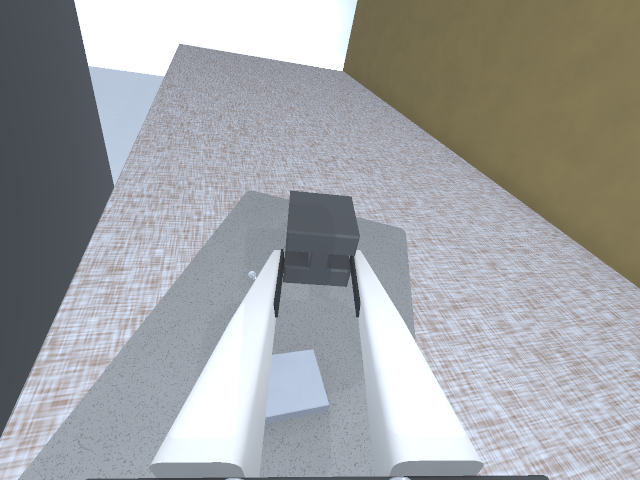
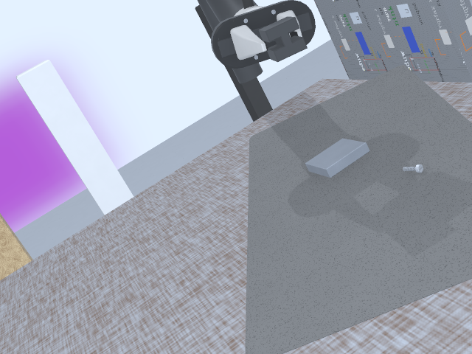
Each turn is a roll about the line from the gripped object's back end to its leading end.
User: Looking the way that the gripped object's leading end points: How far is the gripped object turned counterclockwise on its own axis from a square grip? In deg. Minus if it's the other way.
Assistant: -7

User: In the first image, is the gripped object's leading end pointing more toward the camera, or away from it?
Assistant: Away
